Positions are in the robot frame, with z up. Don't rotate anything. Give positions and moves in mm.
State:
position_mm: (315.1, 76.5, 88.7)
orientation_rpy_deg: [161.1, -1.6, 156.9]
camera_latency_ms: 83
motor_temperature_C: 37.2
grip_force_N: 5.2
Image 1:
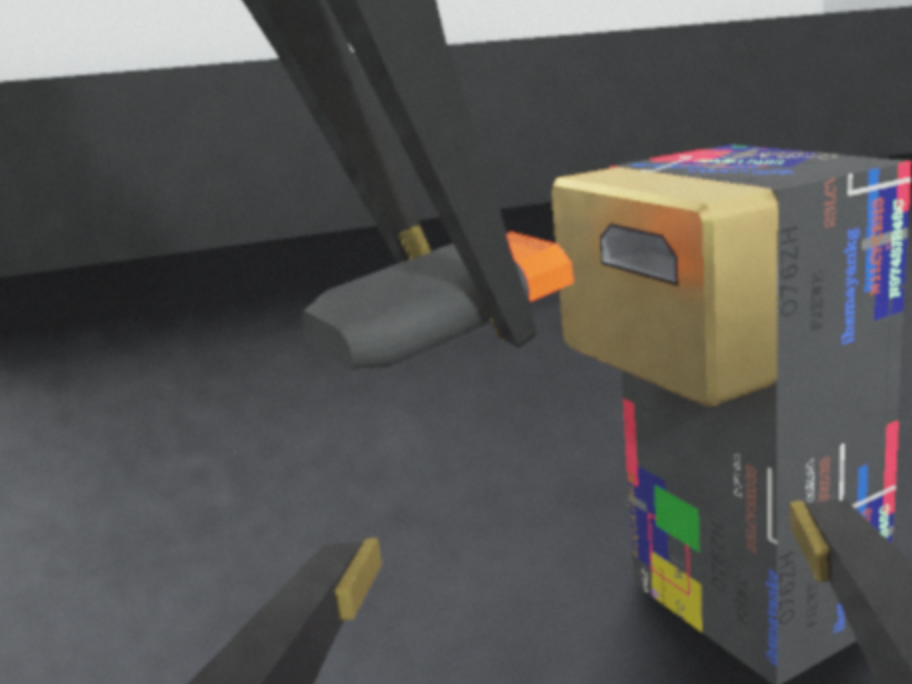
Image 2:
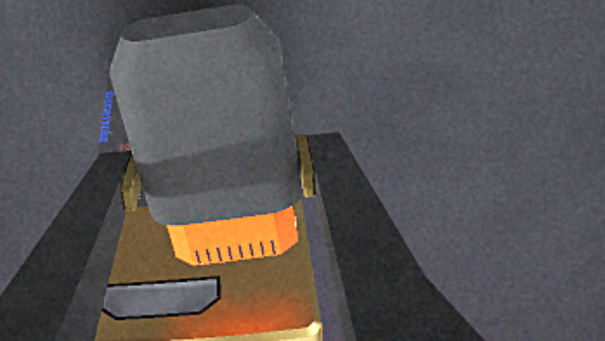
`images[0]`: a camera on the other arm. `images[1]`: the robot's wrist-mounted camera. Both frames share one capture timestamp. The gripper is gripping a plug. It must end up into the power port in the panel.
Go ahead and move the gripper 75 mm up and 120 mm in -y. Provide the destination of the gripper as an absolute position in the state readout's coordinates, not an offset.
(315.1, -43.5, 163.7)
